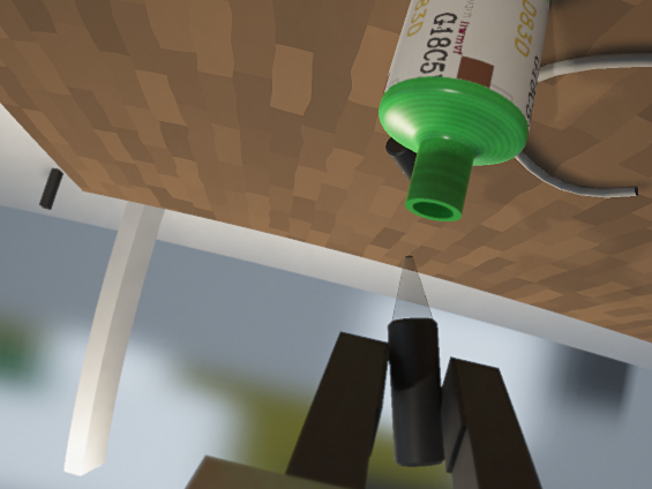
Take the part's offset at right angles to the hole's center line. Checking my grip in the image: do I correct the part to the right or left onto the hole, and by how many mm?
Right, 3.3 mm
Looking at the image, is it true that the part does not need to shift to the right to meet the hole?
No
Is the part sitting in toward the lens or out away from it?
out
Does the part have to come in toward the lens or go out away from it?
in
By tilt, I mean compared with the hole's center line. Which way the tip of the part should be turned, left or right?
It should be turned to the right.
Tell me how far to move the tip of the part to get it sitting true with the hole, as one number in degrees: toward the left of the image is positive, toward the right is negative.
-15.6°
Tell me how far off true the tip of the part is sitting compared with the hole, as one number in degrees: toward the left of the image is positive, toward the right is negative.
15.6°
